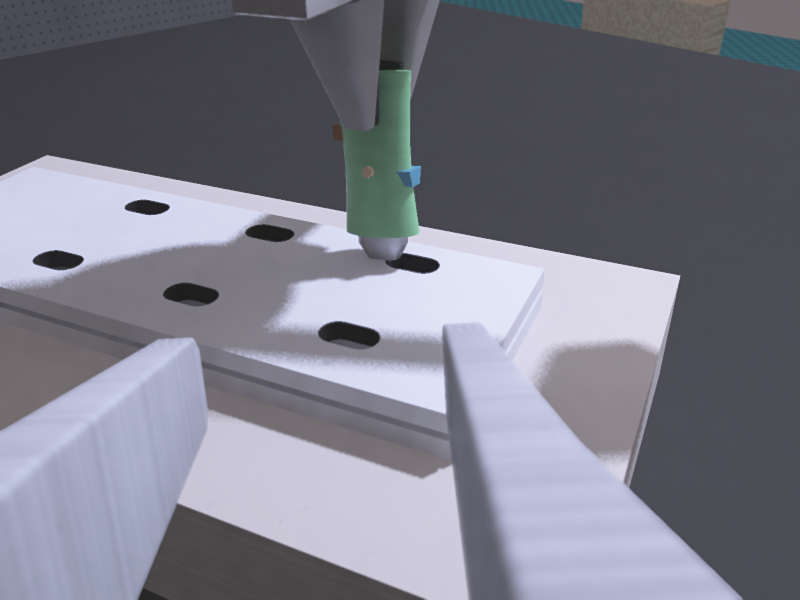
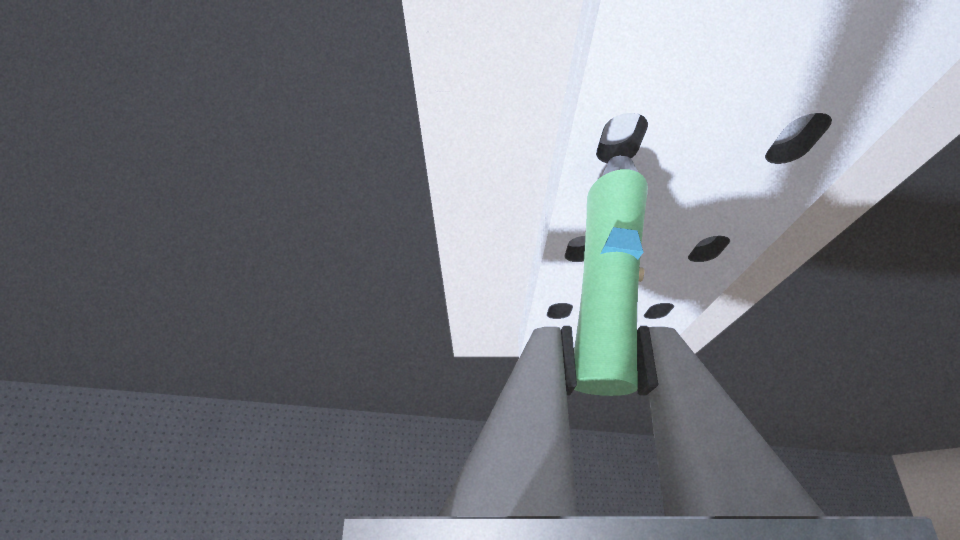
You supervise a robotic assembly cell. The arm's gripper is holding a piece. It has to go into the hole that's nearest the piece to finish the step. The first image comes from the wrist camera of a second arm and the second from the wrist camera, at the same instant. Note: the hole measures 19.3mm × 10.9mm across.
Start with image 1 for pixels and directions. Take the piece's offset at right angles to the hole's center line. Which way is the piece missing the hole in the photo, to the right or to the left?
It's missing it to the left.

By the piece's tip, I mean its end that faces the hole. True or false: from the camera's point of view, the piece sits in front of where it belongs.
False

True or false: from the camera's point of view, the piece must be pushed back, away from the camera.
False

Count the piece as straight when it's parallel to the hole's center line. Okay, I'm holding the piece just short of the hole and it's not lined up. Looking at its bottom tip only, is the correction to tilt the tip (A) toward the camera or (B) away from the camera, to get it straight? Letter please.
B

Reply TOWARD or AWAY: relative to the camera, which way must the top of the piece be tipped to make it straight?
TOWARD

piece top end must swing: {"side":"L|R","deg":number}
{"side":"R","deg":2}

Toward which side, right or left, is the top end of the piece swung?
left

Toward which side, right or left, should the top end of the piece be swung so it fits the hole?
right
